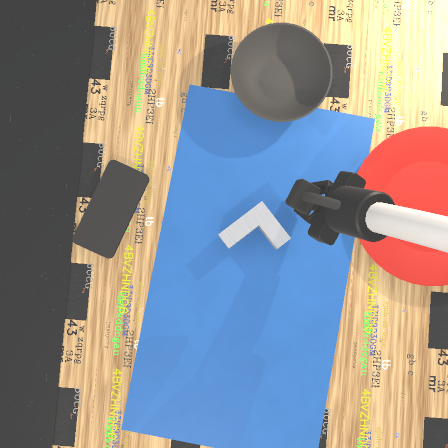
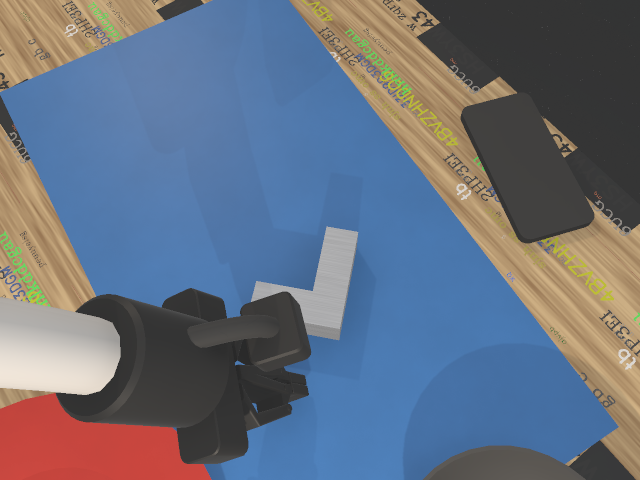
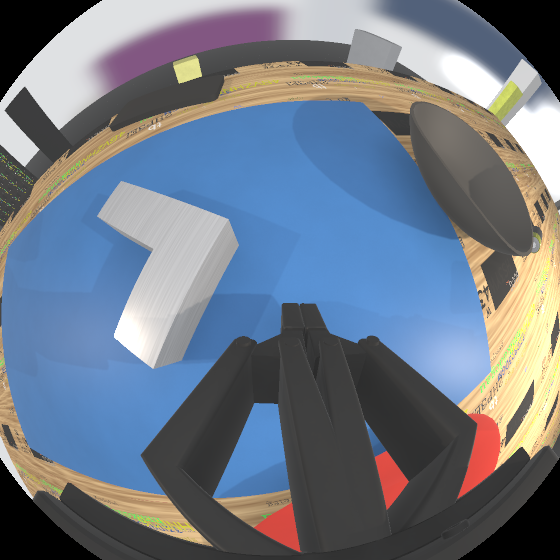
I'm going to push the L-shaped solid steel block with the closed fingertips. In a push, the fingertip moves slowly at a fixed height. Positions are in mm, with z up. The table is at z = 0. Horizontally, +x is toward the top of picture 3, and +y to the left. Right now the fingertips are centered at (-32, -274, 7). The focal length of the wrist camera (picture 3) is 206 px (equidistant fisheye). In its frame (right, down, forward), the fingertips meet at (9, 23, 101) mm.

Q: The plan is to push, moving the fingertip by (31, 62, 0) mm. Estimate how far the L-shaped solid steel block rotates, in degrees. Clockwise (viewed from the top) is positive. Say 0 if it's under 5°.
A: 0
